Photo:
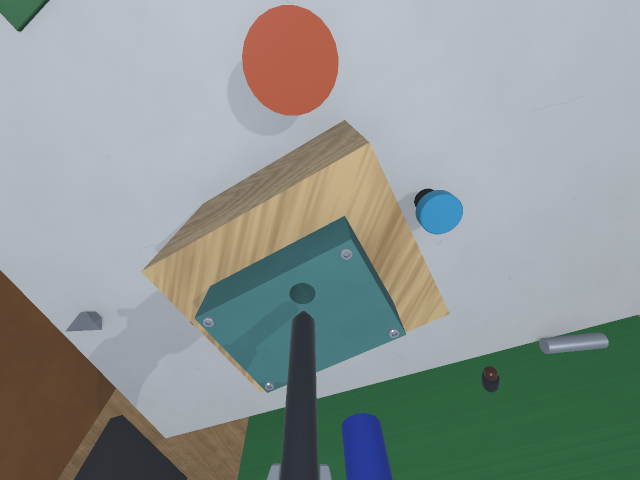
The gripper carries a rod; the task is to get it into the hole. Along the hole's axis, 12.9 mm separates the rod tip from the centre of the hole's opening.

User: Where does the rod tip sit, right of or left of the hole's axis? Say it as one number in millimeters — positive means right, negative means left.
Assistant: 0.8
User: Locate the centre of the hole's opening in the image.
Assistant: [302, 293]
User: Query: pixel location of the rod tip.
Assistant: [303, 313]
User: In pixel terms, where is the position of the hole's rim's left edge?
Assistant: [289, 293]
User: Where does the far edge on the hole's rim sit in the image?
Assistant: [302, 304]
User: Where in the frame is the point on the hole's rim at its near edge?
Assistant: [302, 283]
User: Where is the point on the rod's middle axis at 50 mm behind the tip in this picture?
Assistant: [300, 414]
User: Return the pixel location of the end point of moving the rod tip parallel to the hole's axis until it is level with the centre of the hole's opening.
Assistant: [303, 297]
